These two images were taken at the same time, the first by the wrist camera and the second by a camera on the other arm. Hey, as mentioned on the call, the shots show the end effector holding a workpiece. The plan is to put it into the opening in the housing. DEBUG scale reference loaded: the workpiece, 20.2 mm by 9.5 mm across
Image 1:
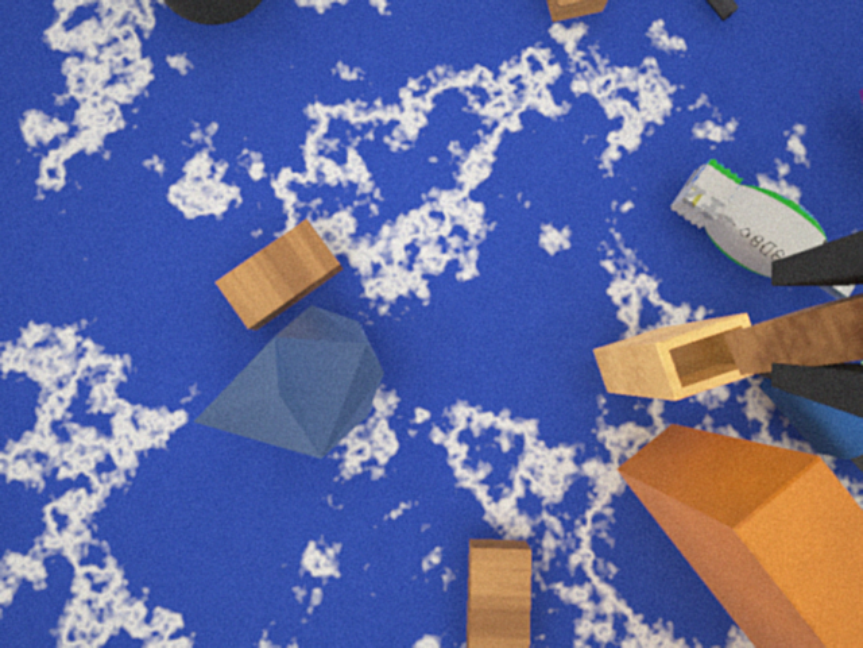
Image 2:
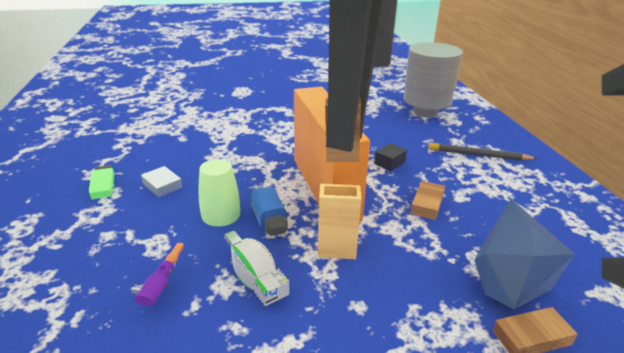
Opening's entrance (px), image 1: (712, 356)
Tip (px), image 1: (772, 341)
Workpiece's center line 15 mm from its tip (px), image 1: (825, 330)
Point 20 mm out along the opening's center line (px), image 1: (759, 354)
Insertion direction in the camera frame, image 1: [-0.02, 0.08, 1.00]
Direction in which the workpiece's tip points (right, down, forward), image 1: [-0.04, 0.18, 0.98]
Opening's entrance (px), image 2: (340, 191)
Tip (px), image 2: (342, 158)
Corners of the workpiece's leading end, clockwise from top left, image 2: (327, 153), (359, 153), (359, 162), (326, 162)
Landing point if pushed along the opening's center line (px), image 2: (340, 193)
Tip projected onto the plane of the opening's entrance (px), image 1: (707, 346)
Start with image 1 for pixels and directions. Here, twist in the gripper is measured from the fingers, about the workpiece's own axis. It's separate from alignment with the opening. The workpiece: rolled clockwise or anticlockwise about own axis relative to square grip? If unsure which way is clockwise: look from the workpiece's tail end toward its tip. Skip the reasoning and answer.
Anticlockwise
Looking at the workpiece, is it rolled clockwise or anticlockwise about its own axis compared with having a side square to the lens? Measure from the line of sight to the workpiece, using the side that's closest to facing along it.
Anticlockwise
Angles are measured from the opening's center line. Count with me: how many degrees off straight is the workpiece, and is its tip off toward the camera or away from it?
2 degrees, toward the camera.
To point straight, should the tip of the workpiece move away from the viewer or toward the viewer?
away
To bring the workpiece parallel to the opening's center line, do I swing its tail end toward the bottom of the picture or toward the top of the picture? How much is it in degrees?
5° down
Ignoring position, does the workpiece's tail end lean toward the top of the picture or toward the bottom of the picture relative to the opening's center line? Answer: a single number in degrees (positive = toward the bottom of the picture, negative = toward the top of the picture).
-5
